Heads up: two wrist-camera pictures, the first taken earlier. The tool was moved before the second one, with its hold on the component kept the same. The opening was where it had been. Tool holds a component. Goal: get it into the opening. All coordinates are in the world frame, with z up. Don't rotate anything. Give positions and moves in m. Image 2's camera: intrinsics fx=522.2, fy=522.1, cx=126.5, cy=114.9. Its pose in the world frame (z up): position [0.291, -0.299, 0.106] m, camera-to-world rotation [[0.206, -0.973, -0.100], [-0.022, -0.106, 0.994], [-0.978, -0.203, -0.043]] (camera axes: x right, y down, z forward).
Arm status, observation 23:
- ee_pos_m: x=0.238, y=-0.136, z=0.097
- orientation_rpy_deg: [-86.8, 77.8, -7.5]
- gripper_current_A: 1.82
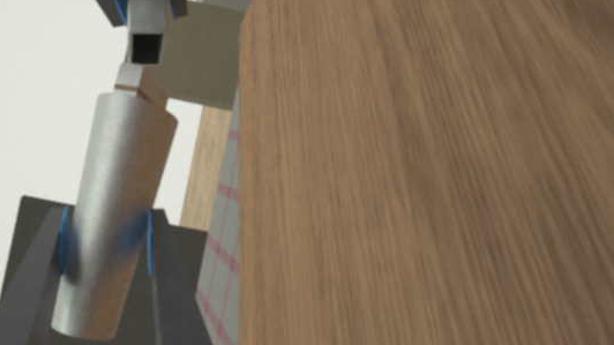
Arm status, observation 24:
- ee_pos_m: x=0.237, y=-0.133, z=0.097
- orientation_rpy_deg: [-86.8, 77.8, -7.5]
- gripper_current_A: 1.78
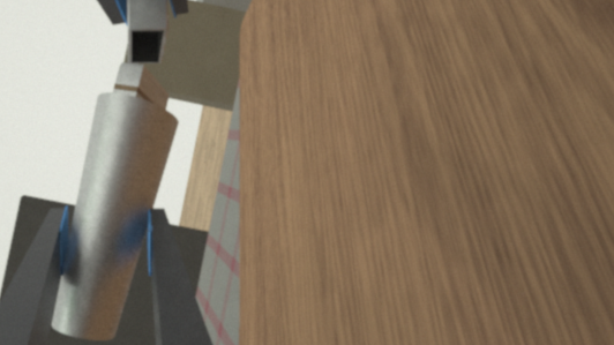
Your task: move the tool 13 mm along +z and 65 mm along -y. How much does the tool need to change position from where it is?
x=0.000, y=-0.065, z=0.013

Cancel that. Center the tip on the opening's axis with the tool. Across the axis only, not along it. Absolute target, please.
x=0.236, y=-0.130, z=0.097

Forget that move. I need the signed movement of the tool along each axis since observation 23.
x=-0.001, y=0.003, z=0.000
